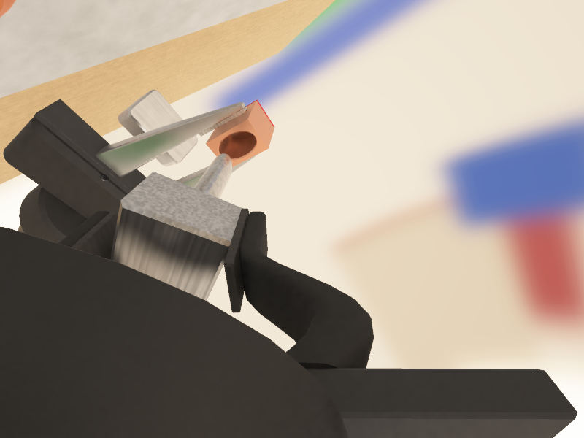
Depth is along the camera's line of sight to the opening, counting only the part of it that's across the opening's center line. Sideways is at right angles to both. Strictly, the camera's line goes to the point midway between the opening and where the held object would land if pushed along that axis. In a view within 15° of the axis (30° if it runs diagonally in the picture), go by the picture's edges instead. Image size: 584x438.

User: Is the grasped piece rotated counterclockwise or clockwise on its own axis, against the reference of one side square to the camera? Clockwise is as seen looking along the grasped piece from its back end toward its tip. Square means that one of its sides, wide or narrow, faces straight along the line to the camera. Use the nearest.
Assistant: counterclockwise
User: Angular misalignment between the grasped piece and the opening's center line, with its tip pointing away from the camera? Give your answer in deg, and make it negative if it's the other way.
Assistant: 13
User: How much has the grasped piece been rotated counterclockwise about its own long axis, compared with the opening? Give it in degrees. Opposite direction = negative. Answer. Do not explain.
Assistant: 34
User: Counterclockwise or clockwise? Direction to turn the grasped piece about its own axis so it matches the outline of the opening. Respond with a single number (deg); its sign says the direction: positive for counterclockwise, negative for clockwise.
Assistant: -34
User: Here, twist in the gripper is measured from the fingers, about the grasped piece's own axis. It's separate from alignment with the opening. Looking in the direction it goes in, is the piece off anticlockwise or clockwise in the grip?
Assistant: clockwise
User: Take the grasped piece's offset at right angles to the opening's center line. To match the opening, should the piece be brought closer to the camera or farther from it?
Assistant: Closer
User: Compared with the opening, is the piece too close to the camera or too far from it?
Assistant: Too far
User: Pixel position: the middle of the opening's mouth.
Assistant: (236, 146)
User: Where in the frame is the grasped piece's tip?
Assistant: (219, 173)
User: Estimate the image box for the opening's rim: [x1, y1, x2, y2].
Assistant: [218, 132, 255, 159]
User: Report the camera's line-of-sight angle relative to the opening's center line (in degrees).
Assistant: 33
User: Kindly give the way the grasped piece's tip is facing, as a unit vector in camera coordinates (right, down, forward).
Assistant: [0.00, -0.53, 0.85]
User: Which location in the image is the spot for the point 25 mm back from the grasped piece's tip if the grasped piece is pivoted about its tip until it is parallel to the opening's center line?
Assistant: (200, 211)
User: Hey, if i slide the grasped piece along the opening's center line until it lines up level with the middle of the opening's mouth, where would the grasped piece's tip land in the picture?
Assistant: (232, 147)
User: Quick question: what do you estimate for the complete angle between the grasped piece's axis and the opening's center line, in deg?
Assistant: 14
